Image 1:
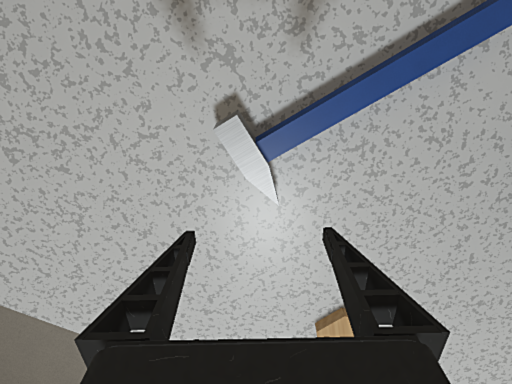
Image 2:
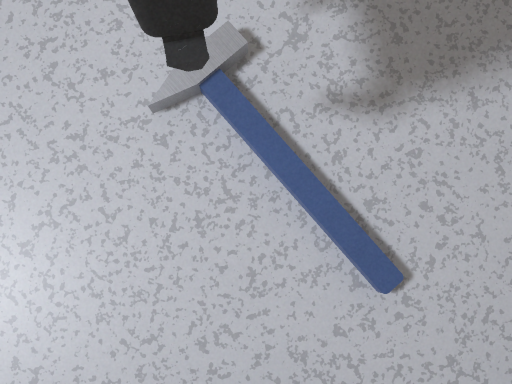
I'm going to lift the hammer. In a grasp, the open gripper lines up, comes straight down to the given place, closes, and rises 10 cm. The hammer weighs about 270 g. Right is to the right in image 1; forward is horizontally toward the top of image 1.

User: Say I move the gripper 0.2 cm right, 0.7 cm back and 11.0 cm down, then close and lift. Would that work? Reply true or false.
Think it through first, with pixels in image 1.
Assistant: Open fingertips: (222, 166) and (296, 164)
Their height above the table: 1.2 cm
Way in: clear.
The fingers overlap it by 1.0 cm from their tips.
Width at the pads: 2.6 cm
Once gripped, the pads press on it about 10° from head-on.
Weight: about 270 g
Center of mass: (264, 145), 1.9 cm horizontally from the middle of where it's gripped
The pads can hold that.
Answer: true

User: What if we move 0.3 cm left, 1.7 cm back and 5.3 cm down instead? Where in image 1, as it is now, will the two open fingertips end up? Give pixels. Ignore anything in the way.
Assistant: (206, 211) and (298, 209)

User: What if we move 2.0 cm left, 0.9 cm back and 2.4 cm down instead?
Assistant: (170, 224) and (277, 221)

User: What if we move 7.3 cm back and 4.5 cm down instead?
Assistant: (215, 282) and (299, 280)

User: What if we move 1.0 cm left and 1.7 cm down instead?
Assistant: (183, 217) and (297, 215)
